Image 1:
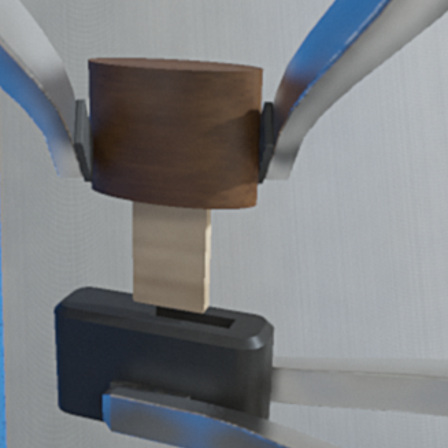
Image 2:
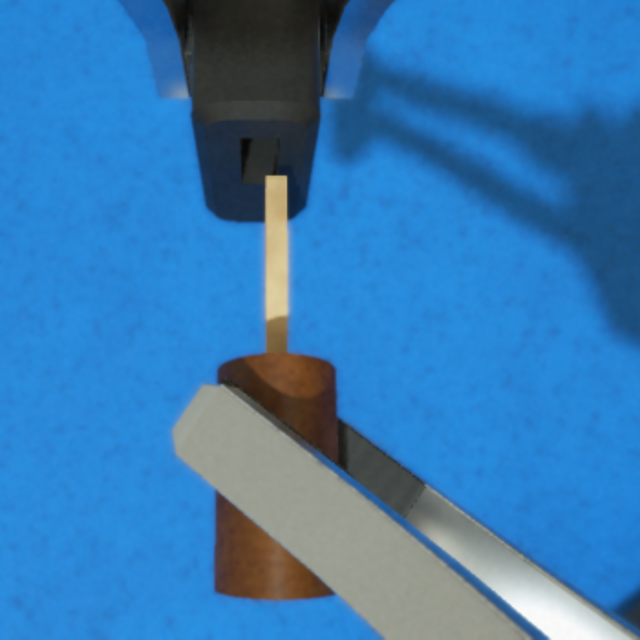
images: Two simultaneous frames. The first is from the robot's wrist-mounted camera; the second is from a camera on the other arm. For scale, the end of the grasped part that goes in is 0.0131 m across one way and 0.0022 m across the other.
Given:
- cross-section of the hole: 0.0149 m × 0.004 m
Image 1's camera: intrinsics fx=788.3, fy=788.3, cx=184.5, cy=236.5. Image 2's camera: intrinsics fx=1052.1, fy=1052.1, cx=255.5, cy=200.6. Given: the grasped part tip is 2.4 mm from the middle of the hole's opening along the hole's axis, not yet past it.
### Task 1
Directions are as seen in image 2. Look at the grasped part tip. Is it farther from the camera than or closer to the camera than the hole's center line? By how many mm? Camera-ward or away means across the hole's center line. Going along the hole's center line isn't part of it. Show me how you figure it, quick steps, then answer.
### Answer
Image 2: leading end at (275, 193), hole at (259, 162)
Image 1: leading end at (170, 304), hole at (191, 316)
Let g be the gap along the axis, d the offset away from image 2's camera, and s the offset to the right in image 2
s ≈ 1.7 mm
In image 2 it looks 3.3 mm out along the axis: 0.95 g + 0.32 d = 3.3
In image 1 it looks -3.7 mm across the axis (right is positive): -0.94 d - 0.33 s = -3.7
Solving: g = 2.3 mm, d = 3.3 mm
=> 3.3 mm farther
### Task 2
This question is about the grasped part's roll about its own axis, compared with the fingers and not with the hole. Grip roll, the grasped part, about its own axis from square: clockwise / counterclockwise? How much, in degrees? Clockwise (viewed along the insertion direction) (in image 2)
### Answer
21° clockwise
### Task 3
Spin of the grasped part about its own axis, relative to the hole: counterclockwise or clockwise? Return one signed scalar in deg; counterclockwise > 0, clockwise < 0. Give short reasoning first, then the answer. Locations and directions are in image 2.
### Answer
Across its leading end, its midline runs from (265, 193) to (284, 193)
Matched to the hole, that would run from (265, 193) to (284, 193)
So it's rolled about 0°
=> 0
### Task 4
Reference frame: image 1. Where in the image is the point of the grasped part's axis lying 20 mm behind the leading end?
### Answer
(171, 192)
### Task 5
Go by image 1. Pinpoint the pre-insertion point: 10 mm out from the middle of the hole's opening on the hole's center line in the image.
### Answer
(192, 262)
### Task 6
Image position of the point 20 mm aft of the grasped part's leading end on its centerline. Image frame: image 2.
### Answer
(276, 378)
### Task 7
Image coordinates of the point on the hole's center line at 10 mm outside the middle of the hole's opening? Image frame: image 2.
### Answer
(259, 253)
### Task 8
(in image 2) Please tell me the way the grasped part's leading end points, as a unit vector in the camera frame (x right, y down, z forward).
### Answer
[0.00, -0.96, 0.29]
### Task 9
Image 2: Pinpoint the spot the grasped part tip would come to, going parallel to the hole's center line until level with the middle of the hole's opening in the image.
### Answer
(275, 172)
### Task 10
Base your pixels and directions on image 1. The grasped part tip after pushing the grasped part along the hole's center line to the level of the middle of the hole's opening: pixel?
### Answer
(170, 317)
